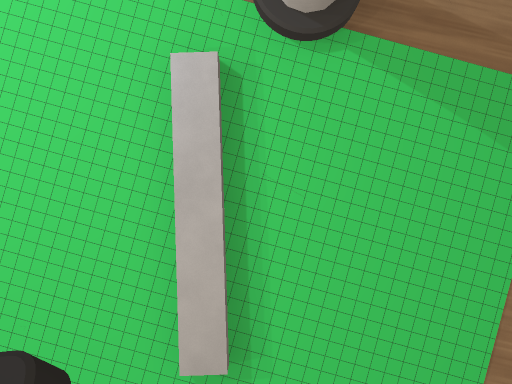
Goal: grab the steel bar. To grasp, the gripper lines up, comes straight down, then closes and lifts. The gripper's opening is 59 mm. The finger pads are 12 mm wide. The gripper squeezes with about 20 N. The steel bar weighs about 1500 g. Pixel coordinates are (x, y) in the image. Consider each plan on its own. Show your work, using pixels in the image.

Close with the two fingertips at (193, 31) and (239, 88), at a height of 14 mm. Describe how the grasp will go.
Way in: clear.
The fingers overlap it by 8 mm from their tips.
They meet a corner or a slope.
That's too steep for friction to hold.
Answer: It slips out as the fingers close.

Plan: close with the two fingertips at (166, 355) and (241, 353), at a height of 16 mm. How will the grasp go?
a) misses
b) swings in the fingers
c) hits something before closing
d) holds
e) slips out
Way in: clear.
The fingers overlap it by 6 mm from their tips.
Width at the pads: 36 mm
Once gripped, the pads press on it head-on.
Weight: about 1500 g
Center of mass: (200, 212), 111 mm horizontally from the middle of where it's gripped
That's more twist than the pads can resist.
Answer: b
